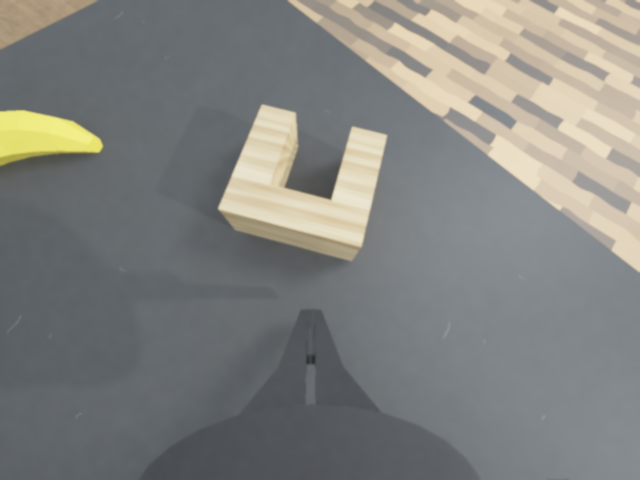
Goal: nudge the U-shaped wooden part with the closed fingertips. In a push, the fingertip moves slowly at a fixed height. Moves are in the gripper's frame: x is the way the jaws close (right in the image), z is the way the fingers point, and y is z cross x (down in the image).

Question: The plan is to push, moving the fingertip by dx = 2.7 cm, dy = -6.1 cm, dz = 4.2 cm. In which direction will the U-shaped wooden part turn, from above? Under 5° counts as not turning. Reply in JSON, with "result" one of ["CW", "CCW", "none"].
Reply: {"result": "CCW"}

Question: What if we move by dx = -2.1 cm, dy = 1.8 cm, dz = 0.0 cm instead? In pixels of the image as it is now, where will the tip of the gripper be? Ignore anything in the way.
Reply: (272, 341)

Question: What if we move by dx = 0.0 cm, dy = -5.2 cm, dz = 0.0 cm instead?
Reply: (311, 215)

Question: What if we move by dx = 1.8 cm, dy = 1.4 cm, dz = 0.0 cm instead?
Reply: (344, 335)

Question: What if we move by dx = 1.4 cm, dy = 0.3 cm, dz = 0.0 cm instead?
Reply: (337, 318)
